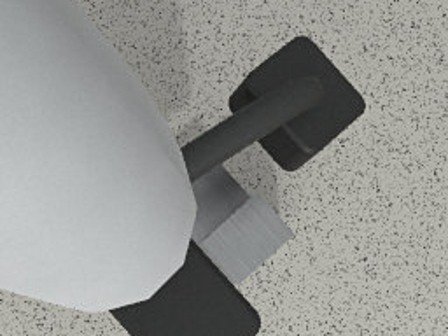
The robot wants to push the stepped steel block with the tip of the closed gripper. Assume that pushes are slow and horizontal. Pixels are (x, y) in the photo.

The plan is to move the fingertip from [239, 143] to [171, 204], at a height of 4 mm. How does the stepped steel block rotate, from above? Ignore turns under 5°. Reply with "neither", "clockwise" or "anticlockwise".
anticlockwise
